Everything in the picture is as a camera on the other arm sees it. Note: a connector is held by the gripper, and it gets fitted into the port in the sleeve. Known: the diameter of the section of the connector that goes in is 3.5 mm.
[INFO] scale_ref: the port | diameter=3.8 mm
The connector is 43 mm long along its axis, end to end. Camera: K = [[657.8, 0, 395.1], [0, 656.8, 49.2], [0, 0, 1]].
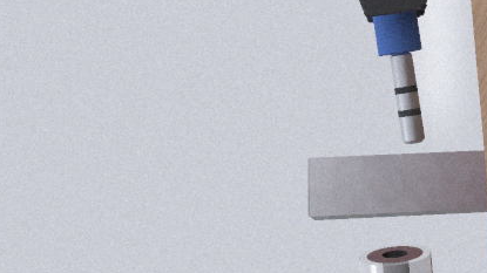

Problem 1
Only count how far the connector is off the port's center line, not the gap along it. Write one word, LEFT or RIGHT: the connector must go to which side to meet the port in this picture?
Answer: LEFT
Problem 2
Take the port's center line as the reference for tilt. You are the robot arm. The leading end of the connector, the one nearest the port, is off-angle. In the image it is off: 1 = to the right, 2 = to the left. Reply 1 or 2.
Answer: 1
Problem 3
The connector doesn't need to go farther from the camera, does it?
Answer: No, it doesn't.
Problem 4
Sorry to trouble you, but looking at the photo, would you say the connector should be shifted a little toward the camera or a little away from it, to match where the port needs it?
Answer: toward
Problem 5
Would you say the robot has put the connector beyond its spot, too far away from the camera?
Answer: Yes
